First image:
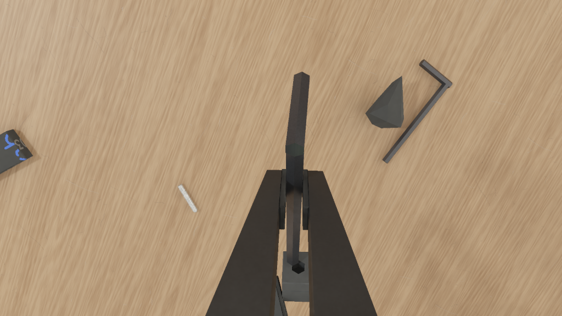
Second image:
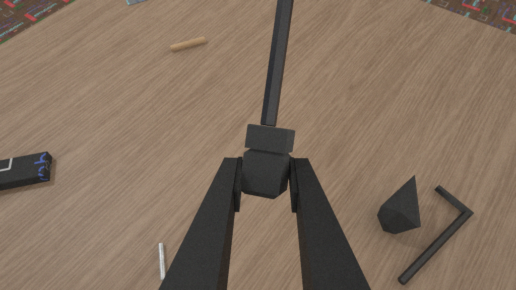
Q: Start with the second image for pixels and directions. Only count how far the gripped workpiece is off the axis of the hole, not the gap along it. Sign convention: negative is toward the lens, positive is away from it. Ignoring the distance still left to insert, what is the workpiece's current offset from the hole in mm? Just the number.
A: 3.7

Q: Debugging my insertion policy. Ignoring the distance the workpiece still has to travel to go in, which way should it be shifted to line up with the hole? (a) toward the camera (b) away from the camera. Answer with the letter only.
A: a

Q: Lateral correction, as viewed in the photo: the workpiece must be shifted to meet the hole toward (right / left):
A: Right

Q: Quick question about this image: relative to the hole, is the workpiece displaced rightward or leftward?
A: It's displaced leftward.
